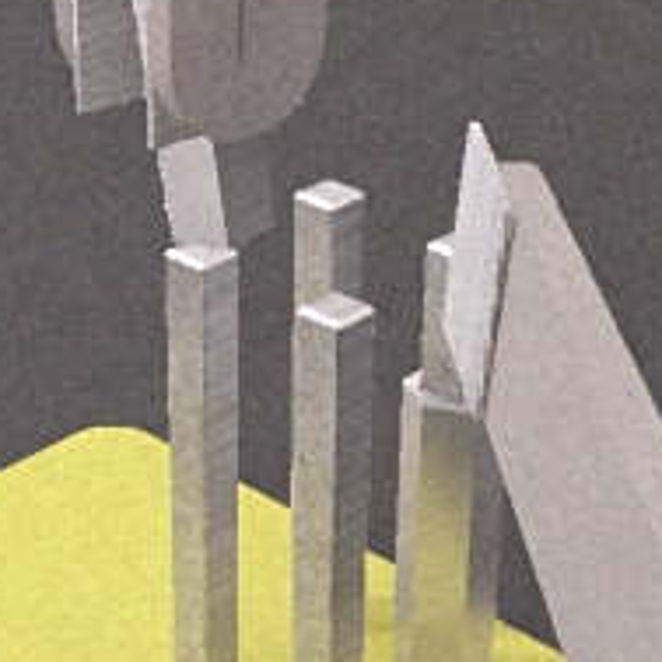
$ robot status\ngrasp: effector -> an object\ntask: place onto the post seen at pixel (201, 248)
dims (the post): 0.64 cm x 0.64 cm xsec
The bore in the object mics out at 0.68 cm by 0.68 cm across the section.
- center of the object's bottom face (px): [220, 220]
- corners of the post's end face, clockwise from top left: [170, 249], [201, 235], [233, 248], [202, 263]
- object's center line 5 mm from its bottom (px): [215, 182]
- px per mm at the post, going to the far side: 3.7
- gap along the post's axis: 0.010 m
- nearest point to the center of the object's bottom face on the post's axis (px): [201, 175]
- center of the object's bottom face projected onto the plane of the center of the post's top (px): [221, 296]
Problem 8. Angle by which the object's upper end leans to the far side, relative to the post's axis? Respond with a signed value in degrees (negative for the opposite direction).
-8
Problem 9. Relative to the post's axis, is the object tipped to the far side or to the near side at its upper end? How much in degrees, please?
near side, 8°
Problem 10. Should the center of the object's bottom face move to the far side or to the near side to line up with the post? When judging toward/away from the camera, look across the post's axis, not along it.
far side
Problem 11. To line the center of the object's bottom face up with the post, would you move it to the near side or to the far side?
far side
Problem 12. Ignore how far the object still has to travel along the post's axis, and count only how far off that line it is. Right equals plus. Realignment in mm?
-2 mm
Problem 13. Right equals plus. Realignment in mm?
-2 mm
